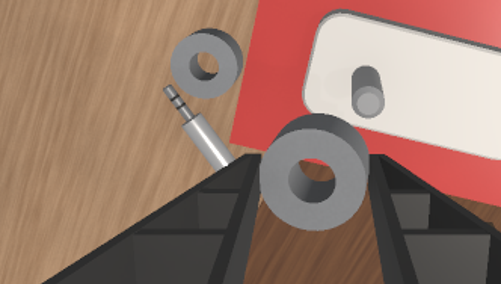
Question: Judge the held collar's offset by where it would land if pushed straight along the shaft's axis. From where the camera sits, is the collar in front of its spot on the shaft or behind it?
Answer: behind
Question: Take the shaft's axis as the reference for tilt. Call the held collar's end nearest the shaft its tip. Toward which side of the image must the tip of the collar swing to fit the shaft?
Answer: Left
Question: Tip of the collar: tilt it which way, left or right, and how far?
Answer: 6° to the left
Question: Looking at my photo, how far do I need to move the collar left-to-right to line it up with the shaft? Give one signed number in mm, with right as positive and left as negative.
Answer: +11 mm
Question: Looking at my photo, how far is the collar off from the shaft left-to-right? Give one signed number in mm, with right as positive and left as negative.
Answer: -11 mm
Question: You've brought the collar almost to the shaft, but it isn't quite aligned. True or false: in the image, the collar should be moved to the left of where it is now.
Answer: False
